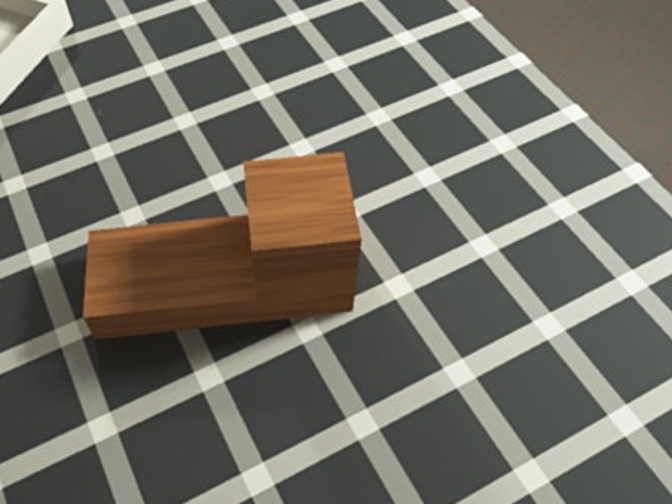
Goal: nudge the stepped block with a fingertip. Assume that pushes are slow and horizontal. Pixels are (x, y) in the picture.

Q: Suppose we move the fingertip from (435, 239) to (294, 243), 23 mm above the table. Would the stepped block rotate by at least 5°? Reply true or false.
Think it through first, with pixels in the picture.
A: In the picture, it goes mostly left.
The center of mass is at (250, 253). Projected to the push's height, it's at (249, 243).
The push's line passes through the center of mass.
Pushing left, through the center of mass, slides it with almost no turn.
Answer: false
